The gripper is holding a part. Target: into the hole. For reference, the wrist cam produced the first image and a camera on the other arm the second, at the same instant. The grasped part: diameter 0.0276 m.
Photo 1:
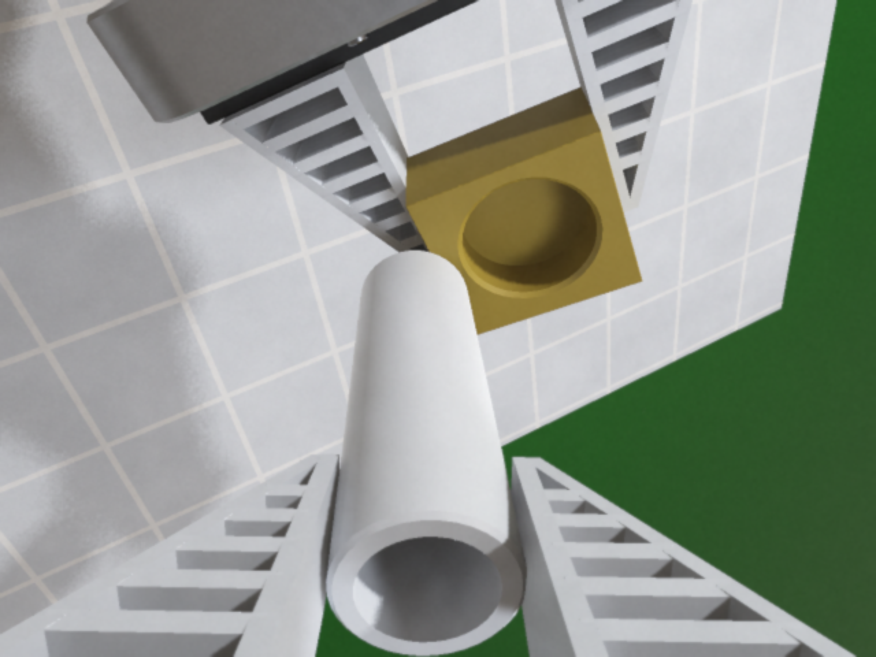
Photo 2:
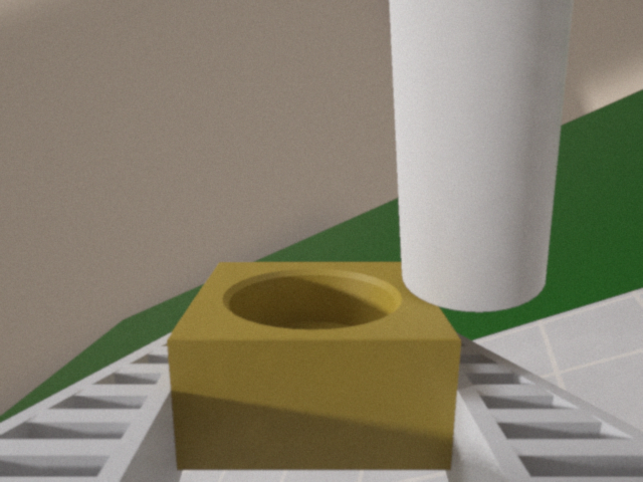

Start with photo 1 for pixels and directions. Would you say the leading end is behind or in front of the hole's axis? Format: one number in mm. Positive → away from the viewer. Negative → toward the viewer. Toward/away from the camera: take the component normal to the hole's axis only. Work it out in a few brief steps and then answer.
Photo 1: leading end at (414, 301), hole at (529, 241)
Photo 2: leading end at (471, 273), hole at (312, 294)
Let g be the gap along the axis, d the offset away from photo 1's camera, and s the offset to the right in photo 1
s ≈ -30.2 mm
In photo 1 it looks 7.8 mm out along the axis: 0.58 g + 0.81 d + 0.13 s = 7.8
In photo 2 it looks 4.2 mm out along the axis: 0.94 g + 0.32 d + 0.1 s = 4.2
Solving: g = 3.6 mm, d = 11.9 mm
Answer: 11.9

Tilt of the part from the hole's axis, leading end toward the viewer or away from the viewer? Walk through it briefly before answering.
If it were straight, the part would be seen about 39° from end-on
It's seen about 25° from end-on
Its rear end leans 39 - 25 = 14° toward the viewer, so its leading end points away from the viewer
Answer: Away
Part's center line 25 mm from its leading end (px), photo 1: (416, 348)
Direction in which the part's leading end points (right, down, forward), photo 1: [-0.04, -0.47, 0.88]
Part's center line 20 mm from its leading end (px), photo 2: (473, 179)
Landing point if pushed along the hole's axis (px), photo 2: (469, 289)
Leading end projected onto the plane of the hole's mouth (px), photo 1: (414, 292)
